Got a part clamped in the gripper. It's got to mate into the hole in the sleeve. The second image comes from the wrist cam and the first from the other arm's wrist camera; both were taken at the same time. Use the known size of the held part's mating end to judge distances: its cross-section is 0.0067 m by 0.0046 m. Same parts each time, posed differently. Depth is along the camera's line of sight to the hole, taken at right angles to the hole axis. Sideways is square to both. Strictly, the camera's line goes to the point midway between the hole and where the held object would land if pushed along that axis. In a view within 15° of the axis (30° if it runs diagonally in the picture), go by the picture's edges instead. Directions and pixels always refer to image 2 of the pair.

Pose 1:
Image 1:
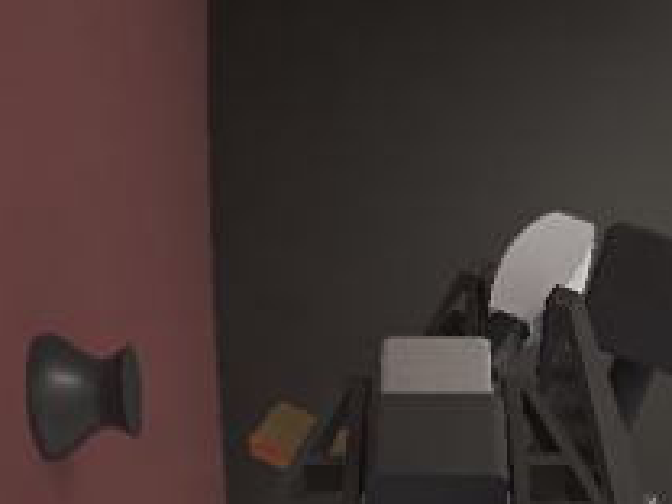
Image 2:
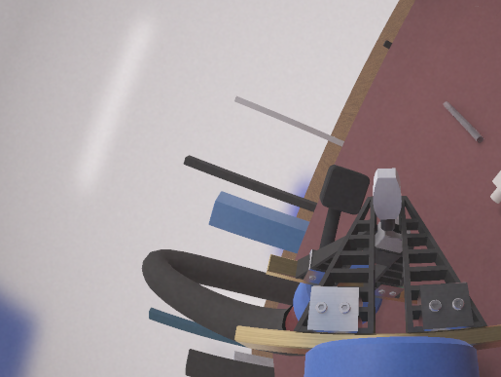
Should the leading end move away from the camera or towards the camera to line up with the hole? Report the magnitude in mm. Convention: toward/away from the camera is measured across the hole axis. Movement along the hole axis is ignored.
5.4 mm away
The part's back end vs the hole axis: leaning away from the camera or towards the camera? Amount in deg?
18° towards
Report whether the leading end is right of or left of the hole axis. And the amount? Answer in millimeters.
4.0 mm left
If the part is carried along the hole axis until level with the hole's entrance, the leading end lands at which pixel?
(386, 229)

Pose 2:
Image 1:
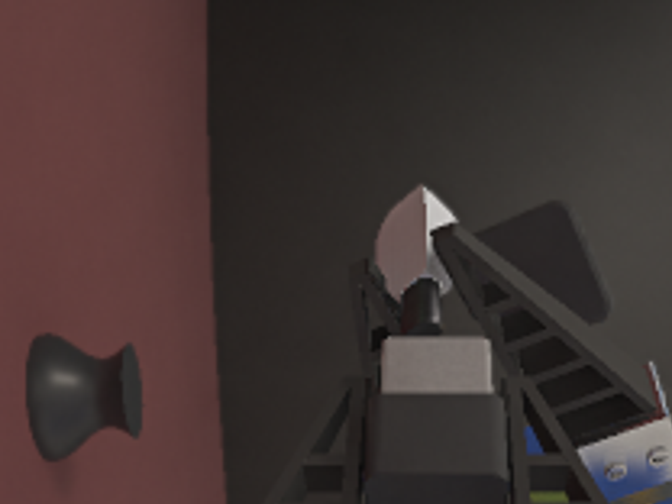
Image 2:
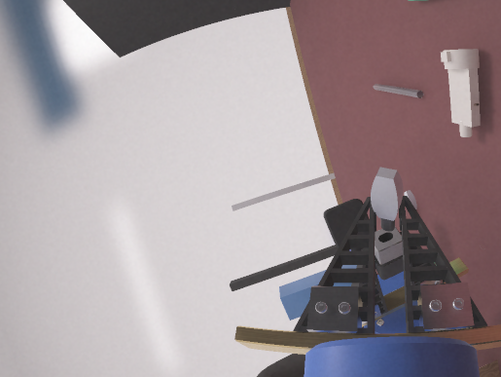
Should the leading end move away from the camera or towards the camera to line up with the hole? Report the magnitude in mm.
0.6 mm towards
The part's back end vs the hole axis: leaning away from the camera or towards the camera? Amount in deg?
7° towards
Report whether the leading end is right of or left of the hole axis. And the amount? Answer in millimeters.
1.9 mm right
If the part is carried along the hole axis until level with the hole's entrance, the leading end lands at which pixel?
(389, 235)

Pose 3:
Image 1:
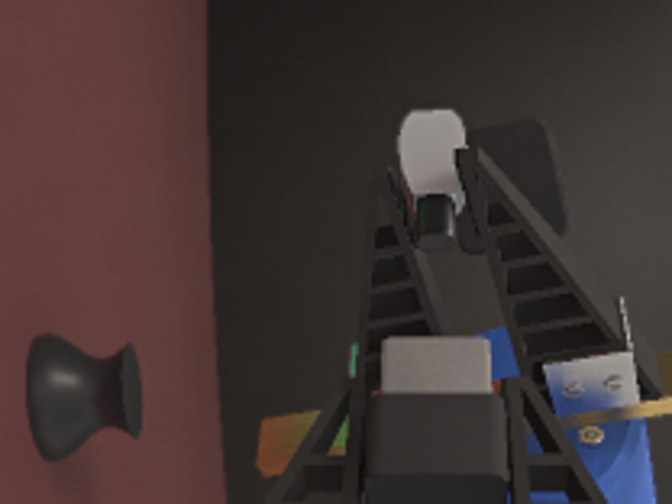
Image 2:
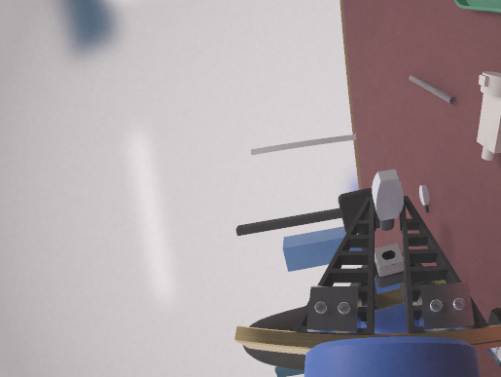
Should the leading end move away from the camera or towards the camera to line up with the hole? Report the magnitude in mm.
1.8 mm towards
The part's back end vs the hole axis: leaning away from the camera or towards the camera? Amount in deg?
2° towards
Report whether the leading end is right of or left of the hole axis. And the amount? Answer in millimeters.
0.4 mm left
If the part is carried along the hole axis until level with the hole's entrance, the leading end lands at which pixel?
(387, 252)
